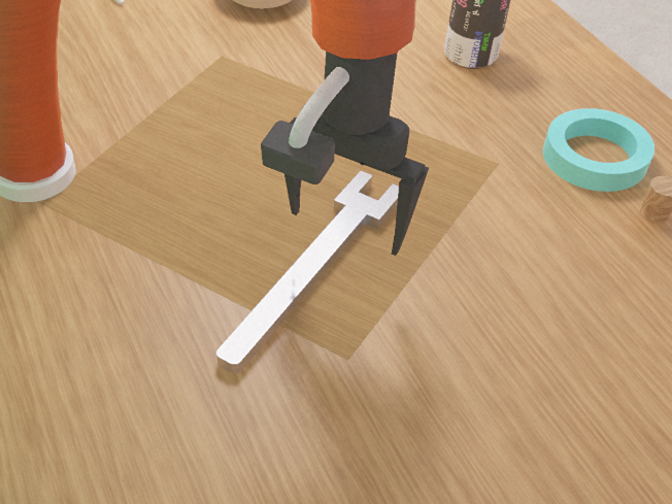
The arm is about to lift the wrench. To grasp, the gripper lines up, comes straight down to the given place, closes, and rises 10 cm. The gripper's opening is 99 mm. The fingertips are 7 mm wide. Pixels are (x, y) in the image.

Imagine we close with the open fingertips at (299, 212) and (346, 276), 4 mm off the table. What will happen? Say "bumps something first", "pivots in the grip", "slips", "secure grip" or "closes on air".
pivots in the grip
